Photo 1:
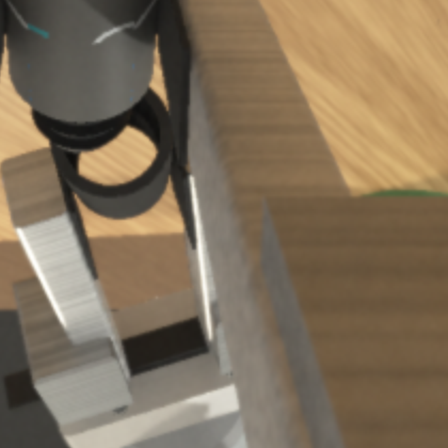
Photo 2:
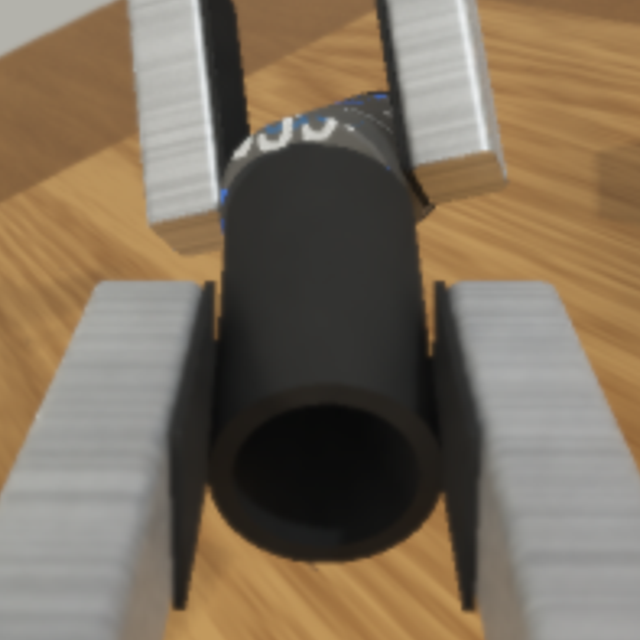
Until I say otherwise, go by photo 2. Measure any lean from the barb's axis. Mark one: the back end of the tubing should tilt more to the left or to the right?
left
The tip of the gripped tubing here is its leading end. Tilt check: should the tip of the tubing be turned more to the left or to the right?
right
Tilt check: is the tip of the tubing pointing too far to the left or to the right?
left
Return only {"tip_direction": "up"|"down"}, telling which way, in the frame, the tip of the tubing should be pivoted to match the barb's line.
{"tip_direction": "down"}
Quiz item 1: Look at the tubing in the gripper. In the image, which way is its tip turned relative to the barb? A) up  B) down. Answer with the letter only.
A
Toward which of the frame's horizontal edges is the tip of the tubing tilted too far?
Toward the top edge
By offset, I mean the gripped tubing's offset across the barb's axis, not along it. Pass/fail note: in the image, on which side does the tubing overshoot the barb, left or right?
Right
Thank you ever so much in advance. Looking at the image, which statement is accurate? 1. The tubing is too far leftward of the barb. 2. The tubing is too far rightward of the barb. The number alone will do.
2
